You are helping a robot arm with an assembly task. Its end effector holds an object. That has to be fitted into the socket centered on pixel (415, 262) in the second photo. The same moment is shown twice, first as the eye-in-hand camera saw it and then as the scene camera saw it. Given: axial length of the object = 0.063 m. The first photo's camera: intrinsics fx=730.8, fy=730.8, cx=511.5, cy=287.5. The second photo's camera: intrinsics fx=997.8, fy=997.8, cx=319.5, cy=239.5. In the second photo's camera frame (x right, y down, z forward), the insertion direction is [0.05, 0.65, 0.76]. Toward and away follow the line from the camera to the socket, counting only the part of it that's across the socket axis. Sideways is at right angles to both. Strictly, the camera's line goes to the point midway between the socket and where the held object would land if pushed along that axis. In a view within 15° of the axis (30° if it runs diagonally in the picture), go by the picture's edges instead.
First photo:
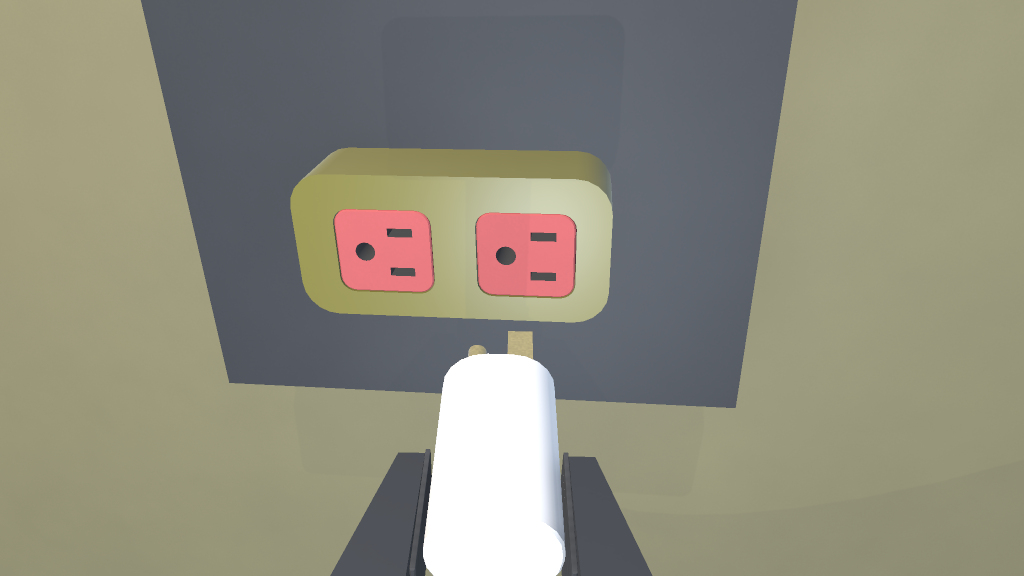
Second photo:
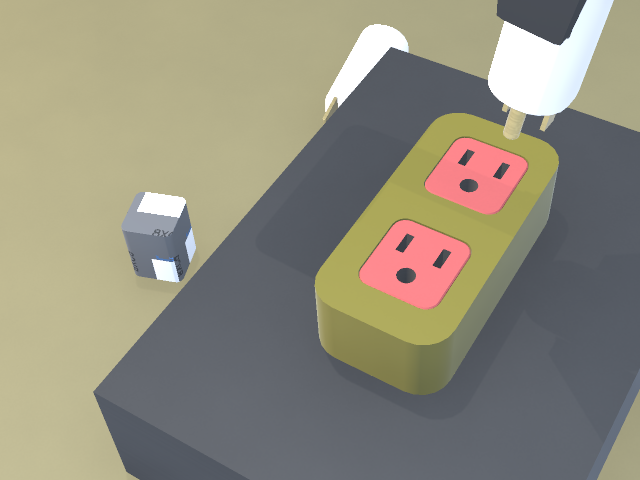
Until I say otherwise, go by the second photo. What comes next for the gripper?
Swing the object's tail end 8° to the left and 3° toward the viewer, pivoting on its tip. Twist it 3° anticlockwise, as seen from its tail end. Shift the object 27 mm to the left and 30 mm toward the viewer. Then guide it straight in.

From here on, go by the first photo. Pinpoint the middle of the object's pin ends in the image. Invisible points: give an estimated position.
x=499, y=351

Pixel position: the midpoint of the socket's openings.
x=384, y=252

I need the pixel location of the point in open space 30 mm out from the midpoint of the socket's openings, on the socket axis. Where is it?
x=354, y=299

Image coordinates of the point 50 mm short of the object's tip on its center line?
x=495, y=503

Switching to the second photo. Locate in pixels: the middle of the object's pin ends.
x=519, y=125

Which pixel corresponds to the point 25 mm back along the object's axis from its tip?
x=542, y=57

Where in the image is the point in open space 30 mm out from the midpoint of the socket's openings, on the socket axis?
x=418, y=194

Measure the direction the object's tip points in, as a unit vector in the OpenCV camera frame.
[-0.10, 0.66, 0.74]

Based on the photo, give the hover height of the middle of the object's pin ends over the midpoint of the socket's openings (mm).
31 mm

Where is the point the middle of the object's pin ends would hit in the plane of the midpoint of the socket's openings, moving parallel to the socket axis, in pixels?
x=509, y=196

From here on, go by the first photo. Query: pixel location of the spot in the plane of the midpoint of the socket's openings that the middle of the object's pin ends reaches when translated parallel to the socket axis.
x=512, y=296
